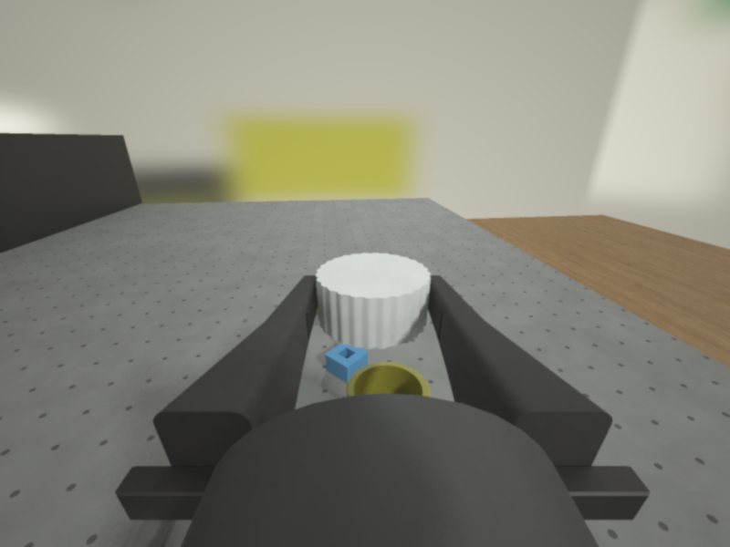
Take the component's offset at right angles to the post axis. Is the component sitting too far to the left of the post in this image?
Yes

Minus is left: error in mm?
-8.7 mm

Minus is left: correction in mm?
8.7 mm
